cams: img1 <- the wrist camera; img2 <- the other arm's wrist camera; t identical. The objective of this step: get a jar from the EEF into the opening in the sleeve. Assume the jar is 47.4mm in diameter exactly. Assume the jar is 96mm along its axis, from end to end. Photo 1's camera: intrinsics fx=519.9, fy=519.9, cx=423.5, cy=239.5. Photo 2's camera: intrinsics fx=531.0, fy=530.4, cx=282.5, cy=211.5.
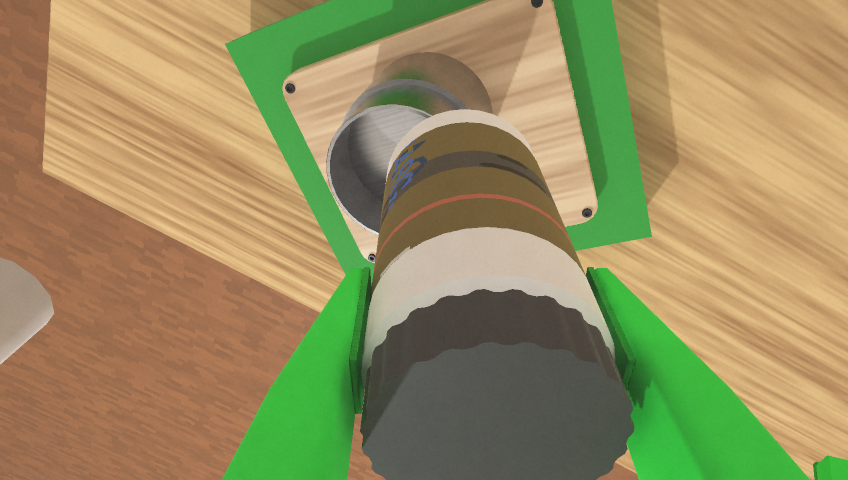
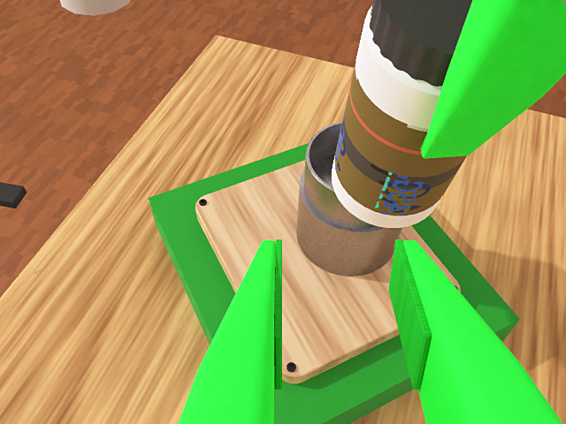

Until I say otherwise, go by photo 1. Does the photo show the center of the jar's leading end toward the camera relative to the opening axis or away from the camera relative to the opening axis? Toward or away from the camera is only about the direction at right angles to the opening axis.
toward
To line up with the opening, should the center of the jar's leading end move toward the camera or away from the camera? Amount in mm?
12 mm away
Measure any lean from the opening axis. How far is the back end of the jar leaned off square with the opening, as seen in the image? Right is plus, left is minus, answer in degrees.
10°
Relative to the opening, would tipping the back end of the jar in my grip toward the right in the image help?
No
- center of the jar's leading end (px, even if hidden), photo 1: (461, 179)
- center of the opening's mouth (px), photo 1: (398, 178)
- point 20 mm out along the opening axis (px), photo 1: (383, 207)
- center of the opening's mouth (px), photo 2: (361, 156)
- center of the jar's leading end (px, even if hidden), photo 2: (385, 181)
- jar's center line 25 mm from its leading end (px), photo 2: (399, 147)
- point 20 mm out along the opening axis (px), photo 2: (367, 124)
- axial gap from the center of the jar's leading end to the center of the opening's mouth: 7 mm
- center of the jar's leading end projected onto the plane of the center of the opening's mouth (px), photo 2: (383, 191)
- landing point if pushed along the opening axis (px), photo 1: (463, 170)
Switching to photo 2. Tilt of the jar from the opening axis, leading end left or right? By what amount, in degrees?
4° left
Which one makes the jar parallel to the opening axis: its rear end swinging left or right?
left
